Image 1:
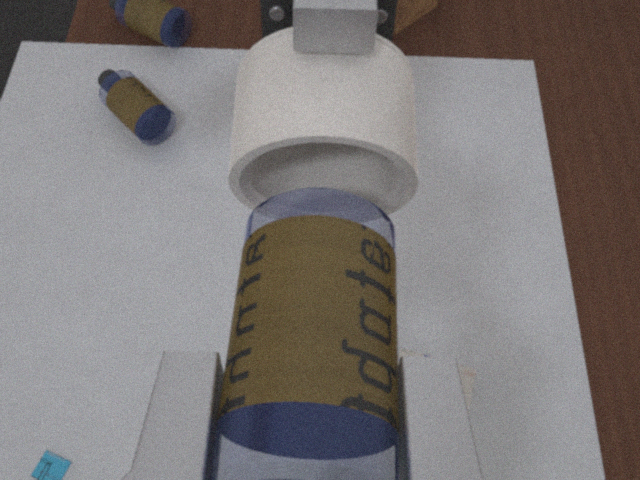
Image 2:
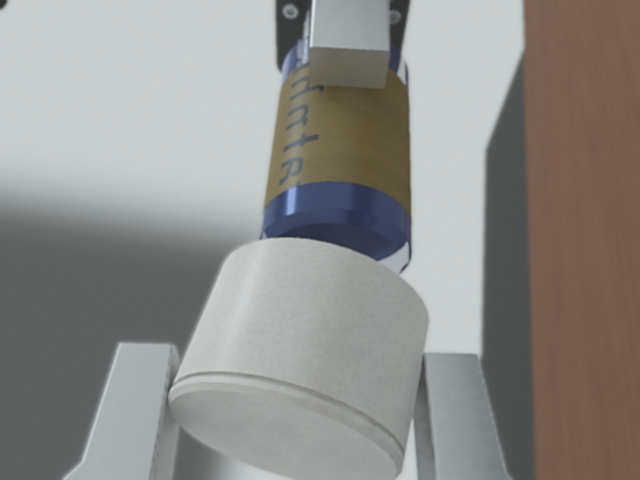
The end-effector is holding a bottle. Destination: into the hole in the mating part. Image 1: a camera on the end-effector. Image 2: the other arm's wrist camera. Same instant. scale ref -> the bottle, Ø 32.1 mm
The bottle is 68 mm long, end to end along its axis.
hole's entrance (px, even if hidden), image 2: (323, 304)
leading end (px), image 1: (320, 228)
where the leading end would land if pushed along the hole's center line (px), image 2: (321, 303)
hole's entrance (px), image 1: (323, 187)
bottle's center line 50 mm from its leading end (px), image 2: (344, 91)
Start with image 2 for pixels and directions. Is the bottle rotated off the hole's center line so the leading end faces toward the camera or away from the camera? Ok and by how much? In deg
away, 1.2 deg
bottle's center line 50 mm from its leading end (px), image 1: (305, 463)
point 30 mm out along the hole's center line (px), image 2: (356, 192)
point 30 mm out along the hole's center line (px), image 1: (320, 316)
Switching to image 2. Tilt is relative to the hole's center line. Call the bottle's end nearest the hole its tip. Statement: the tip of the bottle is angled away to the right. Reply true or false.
true
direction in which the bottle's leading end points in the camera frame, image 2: [-0.07, 0.84, -0.54]
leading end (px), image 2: (334, 261)
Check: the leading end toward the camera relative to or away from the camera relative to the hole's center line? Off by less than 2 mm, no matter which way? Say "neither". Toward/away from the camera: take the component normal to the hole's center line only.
neither
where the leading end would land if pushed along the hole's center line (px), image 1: (321, 186)
